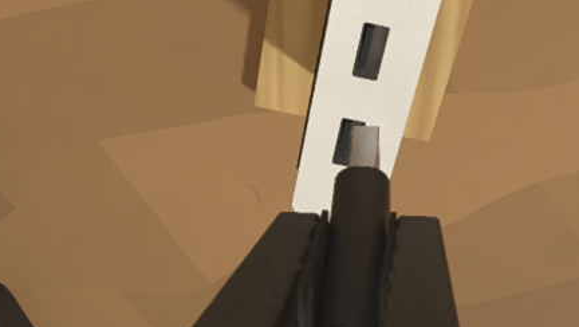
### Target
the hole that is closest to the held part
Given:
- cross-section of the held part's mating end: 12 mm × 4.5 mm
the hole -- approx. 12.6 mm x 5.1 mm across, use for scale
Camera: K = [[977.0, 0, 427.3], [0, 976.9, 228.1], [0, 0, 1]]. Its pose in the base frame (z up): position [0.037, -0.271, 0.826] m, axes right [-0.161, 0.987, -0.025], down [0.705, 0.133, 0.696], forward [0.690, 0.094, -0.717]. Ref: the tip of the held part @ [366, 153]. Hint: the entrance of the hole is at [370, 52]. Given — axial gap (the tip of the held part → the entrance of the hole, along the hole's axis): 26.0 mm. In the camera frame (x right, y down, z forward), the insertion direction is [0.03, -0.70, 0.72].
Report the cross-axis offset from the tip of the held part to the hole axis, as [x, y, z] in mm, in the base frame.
[-3.0, -1.5, 0.0]
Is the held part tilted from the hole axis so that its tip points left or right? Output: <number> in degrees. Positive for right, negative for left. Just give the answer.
-1
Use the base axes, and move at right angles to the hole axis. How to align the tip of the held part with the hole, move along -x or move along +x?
-x
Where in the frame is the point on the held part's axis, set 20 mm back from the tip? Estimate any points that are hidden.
[360, 231]
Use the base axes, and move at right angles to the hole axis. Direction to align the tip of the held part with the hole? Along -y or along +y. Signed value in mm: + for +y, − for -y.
-1.5
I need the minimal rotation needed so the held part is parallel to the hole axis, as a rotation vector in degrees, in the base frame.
[1, 2, 0]
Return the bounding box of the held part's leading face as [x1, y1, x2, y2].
[352, 124, 380, 180]
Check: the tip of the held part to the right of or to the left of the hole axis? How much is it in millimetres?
1.4 mm right
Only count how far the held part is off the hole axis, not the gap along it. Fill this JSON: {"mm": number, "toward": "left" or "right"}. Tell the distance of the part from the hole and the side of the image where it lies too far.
{"mm": 1.4, "toward": "right"}
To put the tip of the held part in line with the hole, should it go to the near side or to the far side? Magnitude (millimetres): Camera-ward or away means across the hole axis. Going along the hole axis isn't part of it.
3.0 mm to the near side
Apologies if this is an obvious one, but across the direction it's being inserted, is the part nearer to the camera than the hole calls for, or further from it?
further
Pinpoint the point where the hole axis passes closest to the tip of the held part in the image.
[360, 138]
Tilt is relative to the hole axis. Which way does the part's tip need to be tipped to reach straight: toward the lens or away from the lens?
Toward the lens, by 2°.
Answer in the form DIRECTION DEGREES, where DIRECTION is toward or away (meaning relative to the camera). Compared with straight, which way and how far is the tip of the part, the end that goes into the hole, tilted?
away 2
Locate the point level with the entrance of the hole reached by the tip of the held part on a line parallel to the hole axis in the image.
[376, 66]
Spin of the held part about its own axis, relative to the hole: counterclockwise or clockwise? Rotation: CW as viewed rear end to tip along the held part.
Counterclockwise
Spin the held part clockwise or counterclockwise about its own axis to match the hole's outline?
Clockwise
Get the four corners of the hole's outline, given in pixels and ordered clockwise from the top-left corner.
[363, 21], [390, 27], [377, 81], [351, 76]
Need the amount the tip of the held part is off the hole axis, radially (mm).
3.3
